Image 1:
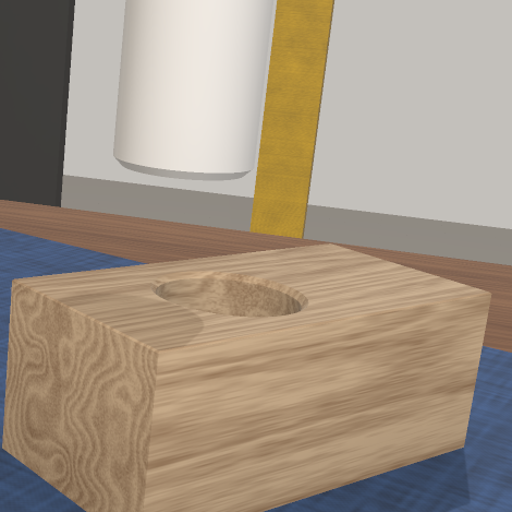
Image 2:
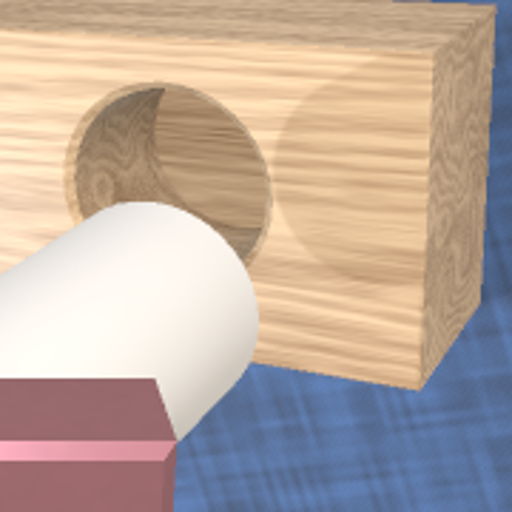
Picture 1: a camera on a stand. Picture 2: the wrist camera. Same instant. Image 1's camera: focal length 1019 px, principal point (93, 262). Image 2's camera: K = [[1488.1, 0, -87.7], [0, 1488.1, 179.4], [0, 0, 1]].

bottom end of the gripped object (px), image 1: (182, 168)
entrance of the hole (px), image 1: (228, 292)
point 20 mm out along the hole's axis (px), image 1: (239, 201)
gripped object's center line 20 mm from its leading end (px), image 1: (192, 72)
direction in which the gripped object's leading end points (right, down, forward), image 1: [-0.08, 0.97, 0.25]
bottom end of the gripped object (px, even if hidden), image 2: (158, 301)
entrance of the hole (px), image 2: (163, 191)
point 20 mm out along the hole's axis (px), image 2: (108, 228)
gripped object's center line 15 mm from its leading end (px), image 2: (112, 340)
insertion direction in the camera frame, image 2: [0.53, -0.26, 0.81]
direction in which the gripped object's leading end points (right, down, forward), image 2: [0.53, -0.26, 0.81]
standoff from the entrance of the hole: 26 mm
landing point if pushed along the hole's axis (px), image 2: (227, 245)
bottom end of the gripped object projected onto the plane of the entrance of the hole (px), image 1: (170, 288)
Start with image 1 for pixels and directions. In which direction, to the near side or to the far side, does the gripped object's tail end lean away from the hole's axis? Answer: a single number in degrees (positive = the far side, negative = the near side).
0
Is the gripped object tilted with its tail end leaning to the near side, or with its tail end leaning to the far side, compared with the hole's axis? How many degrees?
0°
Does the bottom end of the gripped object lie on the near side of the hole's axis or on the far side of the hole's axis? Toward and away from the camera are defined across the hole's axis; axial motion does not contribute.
near side
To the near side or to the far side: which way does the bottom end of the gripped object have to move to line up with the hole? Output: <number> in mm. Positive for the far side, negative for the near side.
+2
